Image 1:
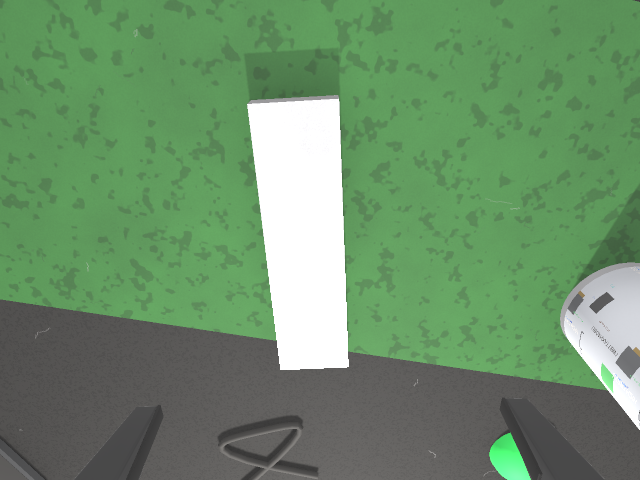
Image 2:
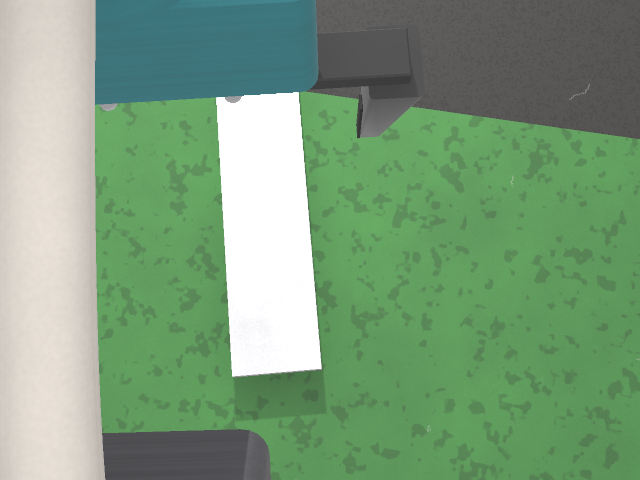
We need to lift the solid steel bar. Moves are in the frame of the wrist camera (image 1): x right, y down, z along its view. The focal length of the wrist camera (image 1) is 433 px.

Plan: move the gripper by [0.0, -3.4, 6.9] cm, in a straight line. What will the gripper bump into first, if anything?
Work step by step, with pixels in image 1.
Path of the gripper's tip: [330, 407] to [327, 280]
Height above the table: 12.3 cm to 4.6 cm
Nothing is in the way.
Answer: Nothing
